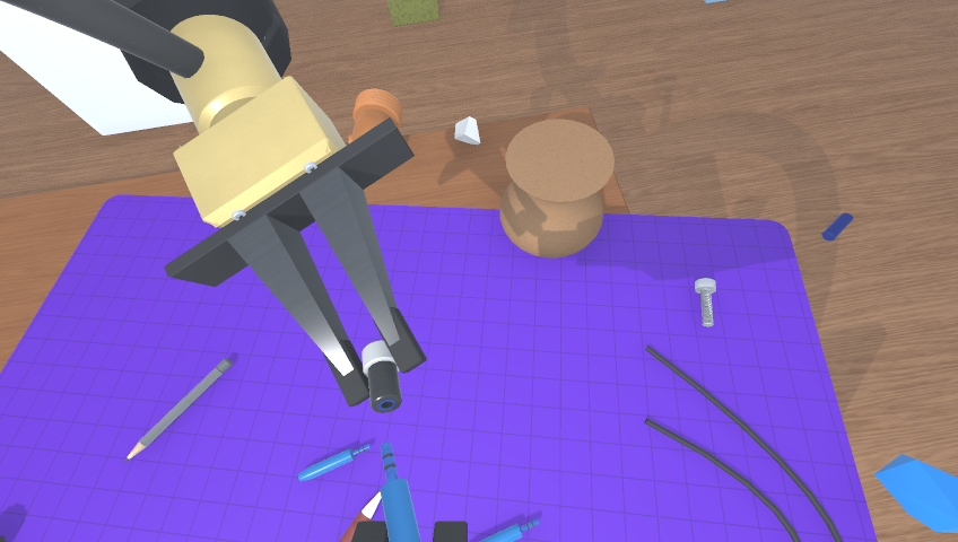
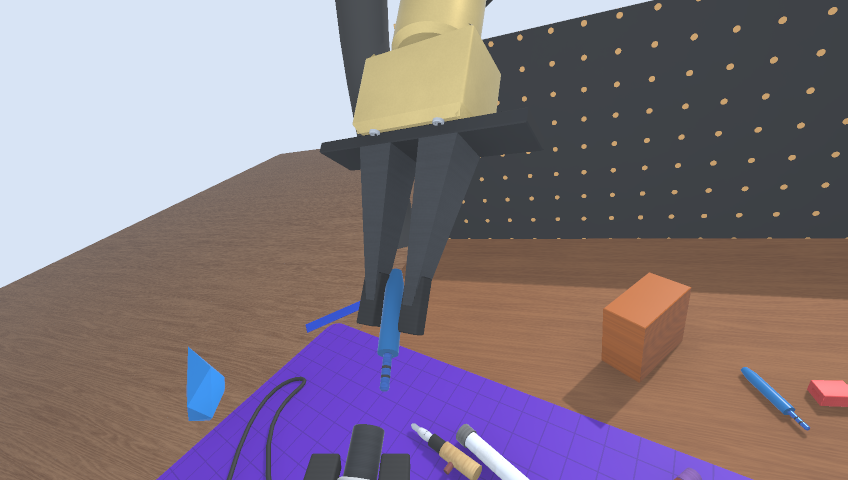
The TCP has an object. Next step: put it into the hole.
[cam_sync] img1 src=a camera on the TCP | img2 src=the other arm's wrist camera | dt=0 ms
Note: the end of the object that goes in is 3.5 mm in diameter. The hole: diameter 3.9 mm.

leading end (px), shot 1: (385, 444)
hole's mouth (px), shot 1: (386, 404)
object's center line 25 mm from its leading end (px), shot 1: (401, 524)
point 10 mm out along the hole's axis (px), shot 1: (390, 431)
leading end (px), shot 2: (384, 390)
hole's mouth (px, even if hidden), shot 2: (369, 427)
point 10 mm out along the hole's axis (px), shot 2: (374, 397)
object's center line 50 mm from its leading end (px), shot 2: (395, 277)
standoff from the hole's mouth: 12.9 mm
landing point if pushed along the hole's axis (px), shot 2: (377, 429)
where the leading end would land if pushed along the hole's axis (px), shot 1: (381, 409)
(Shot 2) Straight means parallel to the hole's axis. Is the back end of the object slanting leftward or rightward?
It slants leftward.
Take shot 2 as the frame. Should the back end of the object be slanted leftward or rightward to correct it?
It should be slanted rightward.
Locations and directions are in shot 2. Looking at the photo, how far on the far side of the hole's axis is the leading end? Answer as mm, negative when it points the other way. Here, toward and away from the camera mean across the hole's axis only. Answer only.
0.3
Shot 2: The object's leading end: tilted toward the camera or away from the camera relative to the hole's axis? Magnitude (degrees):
toward, 2°
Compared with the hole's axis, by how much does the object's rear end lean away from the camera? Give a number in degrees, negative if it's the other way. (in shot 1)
-1
